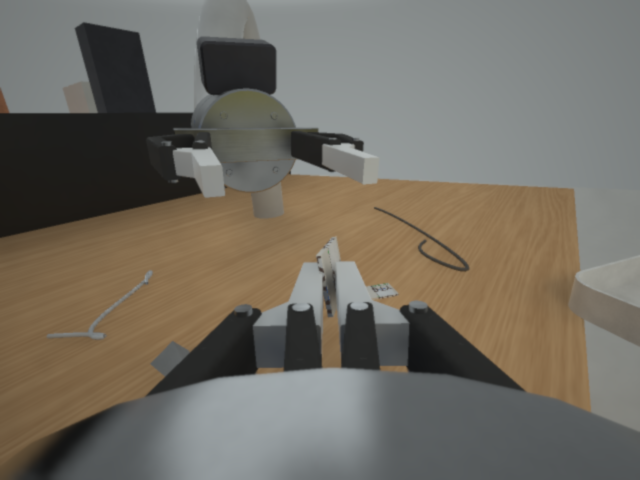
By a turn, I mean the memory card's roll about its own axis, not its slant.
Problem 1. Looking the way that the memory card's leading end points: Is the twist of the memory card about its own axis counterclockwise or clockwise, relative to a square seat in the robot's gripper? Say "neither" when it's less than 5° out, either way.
Counterclockwise
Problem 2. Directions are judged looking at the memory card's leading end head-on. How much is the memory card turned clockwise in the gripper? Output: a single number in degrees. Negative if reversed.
+9
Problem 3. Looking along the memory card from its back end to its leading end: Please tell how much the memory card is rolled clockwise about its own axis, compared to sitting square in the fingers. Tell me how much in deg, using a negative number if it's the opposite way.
-9
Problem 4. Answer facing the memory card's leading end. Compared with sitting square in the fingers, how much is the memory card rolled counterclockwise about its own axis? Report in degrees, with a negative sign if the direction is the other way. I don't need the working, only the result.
-9
